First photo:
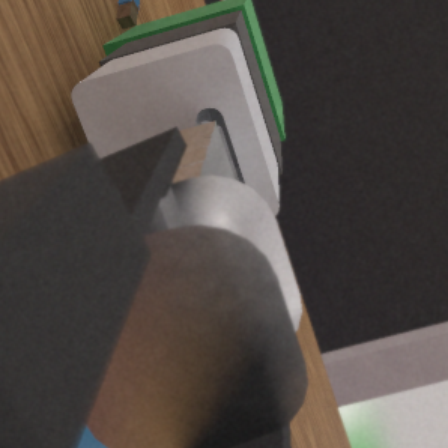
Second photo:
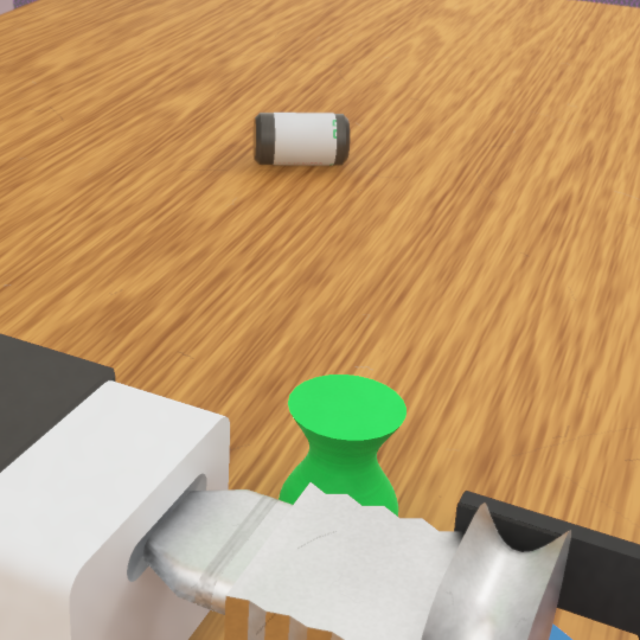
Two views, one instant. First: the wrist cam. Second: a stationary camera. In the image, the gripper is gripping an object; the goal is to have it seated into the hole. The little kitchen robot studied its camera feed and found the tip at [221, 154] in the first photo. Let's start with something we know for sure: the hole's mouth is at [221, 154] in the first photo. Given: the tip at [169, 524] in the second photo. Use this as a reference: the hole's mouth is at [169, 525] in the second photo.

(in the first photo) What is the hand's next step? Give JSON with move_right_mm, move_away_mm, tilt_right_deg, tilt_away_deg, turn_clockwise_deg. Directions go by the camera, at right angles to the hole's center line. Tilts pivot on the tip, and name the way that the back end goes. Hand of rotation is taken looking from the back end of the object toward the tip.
{"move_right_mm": -0.2, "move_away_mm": 0.1, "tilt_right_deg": 0, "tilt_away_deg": 0, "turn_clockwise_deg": 0}
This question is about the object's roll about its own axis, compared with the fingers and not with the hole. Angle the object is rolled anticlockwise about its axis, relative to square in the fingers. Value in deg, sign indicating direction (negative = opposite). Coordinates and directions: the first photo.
-7.3
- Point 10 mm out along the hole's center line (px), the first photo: [217, 171]
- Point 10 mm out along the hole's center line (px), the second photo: [219, 543]
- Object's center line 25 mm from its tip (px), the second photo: [299, 571]
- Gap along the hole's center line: 0.2 mm
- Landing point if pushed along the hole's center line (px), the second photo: [169, 524]
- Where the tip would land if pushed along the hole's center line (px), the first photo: [221, 154]
